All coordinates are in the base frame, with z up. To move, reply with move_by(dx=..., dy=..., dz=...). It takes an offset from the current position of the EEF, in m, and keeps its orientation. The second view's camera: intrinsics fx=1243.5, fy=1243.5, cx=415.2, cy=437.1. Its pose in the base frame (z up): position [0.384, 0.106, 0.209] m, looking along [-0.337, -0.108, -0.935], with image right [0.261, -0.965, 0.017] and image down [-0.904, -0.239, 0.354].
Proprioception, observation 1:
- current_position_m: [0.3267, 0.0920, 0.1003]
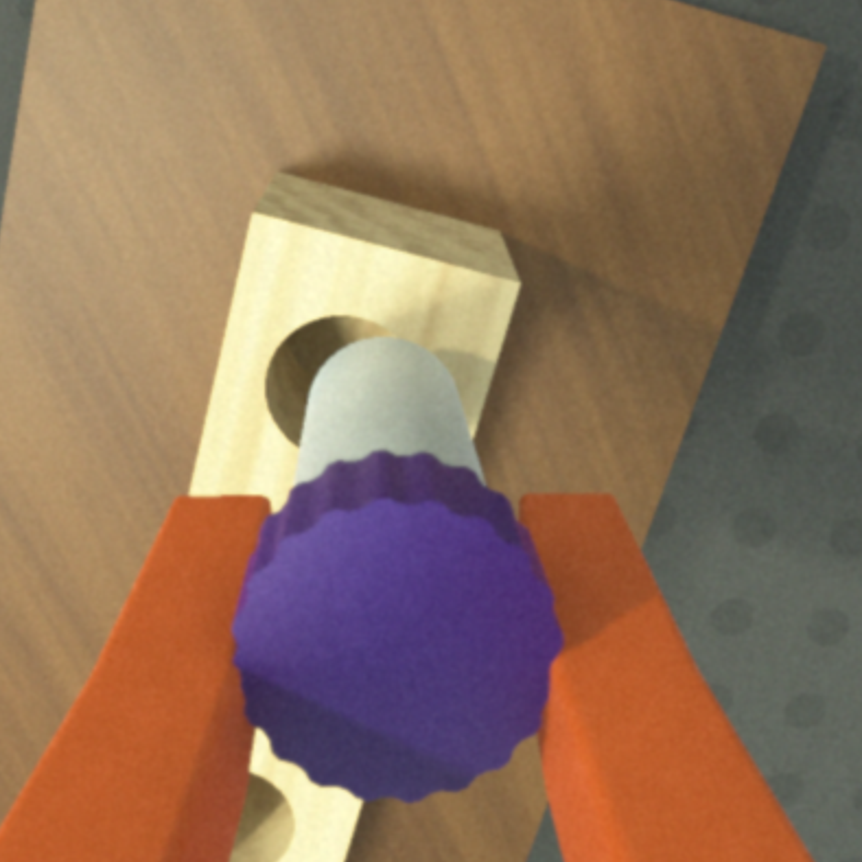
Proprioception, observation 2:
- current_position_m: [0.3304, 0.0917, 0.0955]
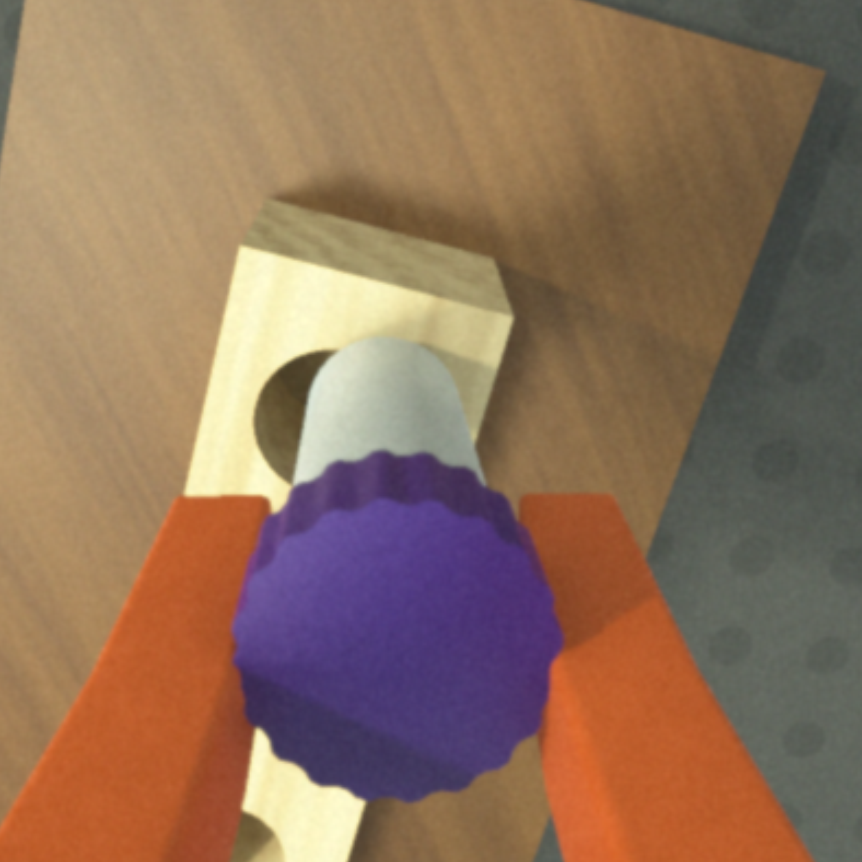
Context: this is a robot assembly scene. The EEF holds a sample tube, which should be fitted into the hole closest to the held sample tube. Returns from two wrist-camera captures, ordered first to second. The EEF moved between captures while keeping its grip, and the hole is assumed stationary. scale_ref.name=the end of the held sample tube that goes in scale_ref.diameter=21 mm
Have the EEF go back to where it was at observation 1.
move_by(dx=-0.0037, dy=0.0003, dz=0.0048)
